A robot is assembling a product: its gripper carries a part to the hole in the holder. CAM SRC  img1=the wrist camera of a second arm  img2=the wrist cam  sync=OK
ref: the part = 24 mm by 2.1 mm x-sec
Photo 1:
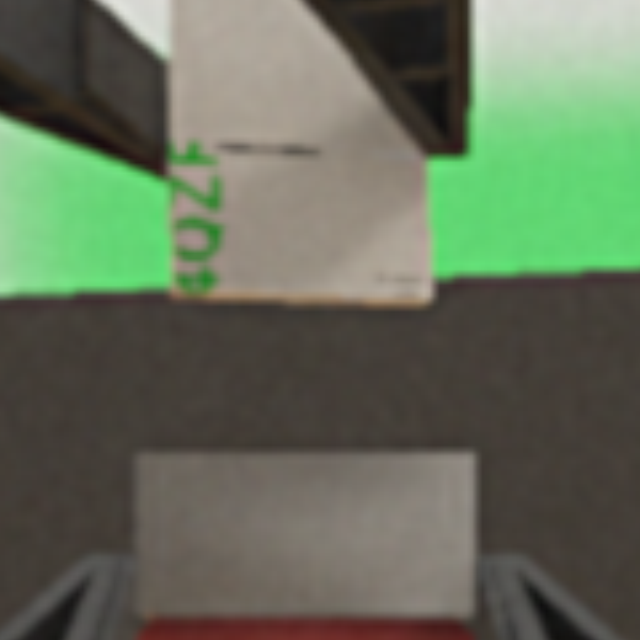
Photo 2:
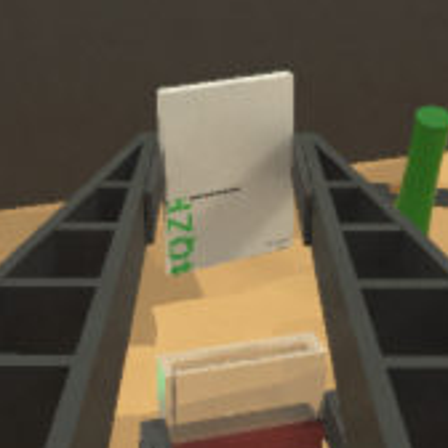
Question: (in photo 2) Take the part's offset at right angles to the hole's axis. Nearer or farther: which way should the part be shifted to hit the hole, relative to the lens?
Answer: Nearer
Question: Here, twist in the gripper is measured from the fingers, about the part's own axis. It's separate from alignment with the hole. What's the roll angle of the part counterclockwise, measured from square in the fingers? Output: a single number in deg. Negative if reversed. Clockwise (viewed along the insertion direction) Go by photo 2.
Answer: 28
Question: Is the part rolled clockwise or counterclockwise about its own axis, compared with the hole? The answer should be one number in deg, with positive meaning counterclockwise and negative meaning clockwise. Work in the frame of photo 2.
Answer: 12
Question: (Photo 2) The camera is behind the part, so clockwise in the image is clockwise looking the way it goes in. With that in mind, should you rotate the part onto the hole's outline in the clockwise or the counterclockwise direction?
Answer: Rotate it in the clockwise direction.
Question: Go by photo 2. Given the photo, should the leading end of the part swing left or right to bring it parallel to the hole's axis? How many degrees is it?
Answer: 1° left
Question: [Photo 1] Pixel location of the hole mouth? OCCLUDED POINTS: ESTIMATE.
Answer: (305, 458)
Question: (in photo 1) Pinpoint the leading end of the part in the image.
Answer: (302, 298)
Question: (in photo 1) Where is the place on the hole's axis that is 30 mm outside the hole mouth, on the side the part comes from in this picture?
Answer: (305, 118)
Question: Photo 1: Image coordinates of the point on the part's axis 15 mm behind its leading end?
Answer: (299, 136)
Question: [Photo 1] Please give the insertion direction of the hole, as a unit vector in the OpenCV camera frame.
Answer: [0.00, 1.00, -0.02]
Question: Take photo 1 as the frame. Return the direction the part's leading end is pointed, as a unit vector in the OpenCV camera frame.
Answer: [0.02, 1.00, -0.05]
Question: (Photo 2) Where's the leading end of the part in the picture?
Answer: (230, 259)
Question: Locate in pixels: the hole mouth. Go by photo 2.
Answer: (242, 353)
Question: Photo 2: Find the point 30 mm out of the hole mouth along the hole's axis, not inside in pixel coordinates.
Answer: (243, 195)
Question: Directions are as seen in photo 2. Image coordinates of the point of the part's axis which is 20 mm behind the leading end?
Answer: (228, 151)
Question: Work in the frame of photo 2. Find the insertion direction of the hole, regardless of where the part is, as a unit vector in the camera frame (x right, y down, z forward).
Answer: [0.00, 0.94, 0.35]
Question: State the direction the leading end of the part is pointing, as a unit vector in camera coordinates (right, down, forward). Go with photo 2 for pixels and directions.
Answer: [0.02, 0.95, 0.32]
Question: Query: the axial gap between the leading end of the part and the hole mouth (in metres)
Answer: 0.015
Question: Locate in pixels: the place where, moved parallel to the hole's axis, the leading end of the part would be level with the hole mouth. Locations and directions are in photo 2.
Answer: (230, 336)
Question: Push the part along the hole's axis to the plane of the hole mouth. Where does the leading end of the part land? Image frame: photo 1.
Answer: (302, 466)
